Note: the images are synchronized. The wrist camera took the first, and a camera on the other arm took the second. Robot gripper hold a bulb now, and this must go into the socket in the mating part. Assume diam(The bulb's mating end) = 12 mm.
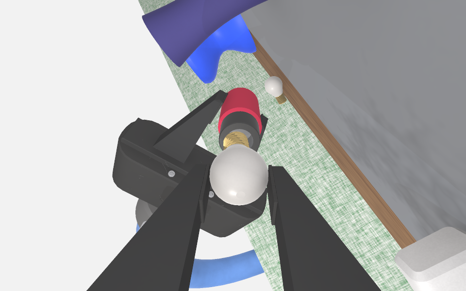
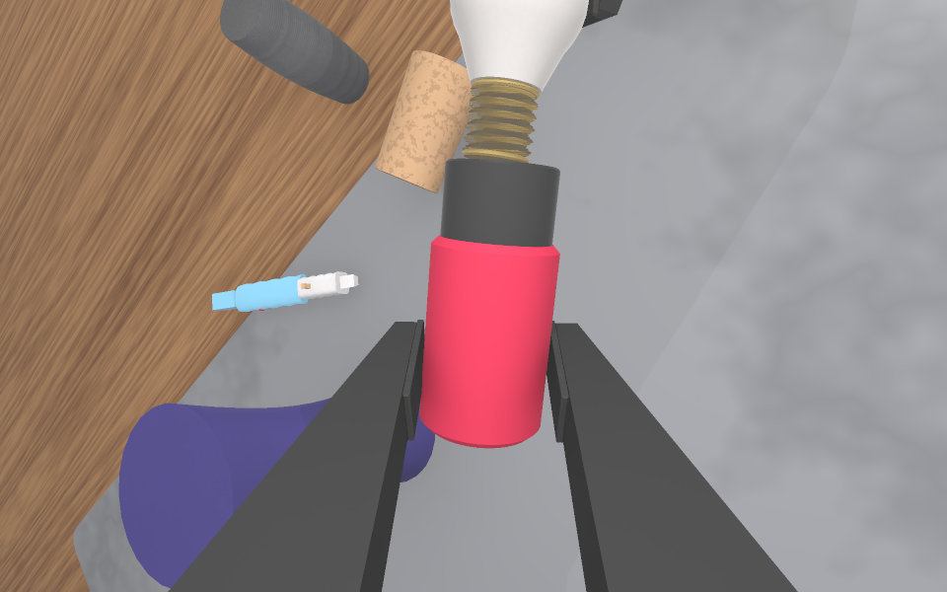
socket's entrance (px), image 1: [239, 141]
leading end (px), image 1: [235, 142]
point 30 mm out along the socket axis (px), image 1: [238, 181]
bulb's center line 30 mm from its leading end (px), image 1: [239, 182]
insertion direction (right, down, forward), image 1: [0.03, -0.51, 0.86]
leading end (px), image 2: [495, 160]
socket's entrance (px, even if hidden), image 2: [502, 164]
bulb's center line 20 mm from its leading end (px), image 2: [513, 37]
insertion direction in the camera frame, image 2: [-0.08, 0.98, 0.19]
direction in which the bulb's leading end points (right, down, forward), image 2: [-0.14, 0.98, 0.15]
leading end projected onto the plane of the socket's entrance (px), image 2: [494, 163]
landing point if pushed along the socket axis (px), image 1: [235, 141]
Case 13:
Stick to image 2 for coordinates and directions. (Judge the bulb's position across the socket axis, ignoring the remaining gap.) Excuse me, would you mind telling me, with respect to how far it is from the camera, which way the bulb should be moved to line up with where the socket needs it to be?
Farther from the camera
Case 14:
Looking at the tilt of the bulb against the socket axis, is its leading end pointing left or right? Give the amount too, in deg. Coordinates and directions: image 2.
left, 3°
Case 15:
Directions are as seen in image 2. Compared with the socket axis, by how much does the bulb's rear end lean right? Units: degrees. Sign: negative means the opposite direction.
3
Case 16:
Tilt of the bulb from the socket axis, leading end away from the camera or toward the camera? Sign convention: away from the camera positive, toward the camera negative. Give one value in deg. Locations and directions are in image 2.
-2
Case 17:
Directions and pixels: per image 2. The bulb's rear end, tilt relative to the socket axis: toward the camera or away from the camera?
away
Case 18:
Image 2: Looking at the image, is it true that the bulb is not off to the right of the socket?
Yes
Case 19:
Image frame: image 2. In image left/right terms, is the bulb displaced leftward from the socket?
Yes
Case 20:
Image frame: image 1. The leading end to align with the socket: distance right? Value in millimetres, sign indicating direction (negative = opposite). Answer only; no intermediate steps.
2
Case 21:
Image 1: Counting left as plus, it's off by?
2 mm
